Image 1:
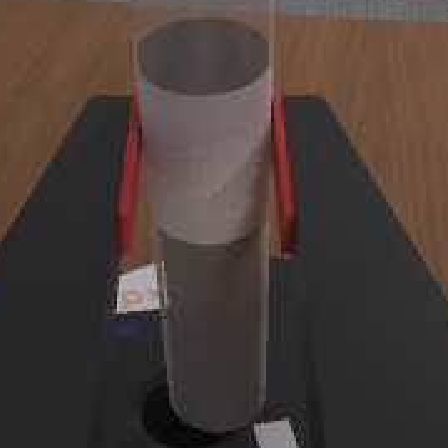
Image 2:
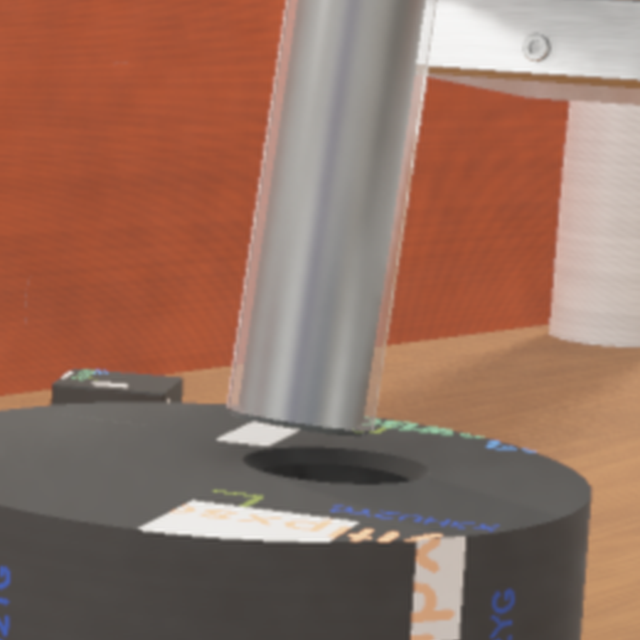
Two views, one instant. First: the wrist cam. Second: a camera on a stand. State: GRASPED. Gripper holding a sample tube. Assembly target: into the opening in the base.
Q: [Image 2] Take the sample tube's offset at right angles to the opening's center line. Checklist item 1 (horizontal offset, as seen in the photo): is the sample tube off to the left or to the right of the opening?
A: Left
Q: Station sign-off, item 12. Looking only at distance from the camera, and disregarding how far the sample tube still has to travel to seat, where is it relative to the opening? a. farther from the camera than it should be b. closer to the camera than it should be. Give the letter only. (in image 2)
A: a
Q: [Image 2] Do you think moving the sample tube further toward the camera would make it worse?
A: No
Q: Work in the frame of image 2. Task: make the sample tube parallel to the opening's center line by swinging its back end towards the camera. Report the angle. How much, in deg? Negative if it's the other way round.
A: 6
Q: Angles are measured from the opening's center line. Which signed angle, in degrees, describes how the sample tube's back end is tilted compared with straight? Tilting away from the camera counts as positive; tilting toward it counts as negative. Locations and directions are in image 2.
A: +6°
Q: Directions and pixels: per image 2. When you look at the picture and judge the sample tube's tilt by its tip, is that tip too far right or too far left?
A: The tip is too far left.
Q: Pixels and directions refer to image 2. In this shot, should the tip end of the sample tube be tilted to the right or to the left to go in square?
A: It should be tilted to the right.
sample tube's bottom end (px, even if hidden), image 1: (217, 395)
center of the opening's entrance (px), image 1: (189, 407)
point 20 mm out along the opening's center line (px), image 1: (188, 348)
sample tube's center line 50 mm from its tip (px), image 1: (211, 247)
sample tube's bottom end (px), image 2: (299, 425)
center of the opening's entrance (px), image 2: (336, 465)
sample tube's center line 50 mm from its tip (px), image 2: (352, 65)
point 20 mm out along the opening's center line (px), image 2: (345, 320)
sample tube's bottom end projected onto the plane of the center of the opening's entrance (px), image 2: (297, 458)
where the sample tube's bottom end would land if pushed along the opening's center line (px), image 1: (217, 408)
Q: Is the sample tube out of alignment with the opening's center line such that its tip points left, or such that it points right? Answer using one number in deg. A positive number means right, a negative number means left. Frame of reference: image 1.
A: 2
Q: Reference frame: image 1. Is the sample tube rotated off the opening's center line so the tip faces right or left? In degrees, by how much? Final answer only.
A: right, 2 degrees
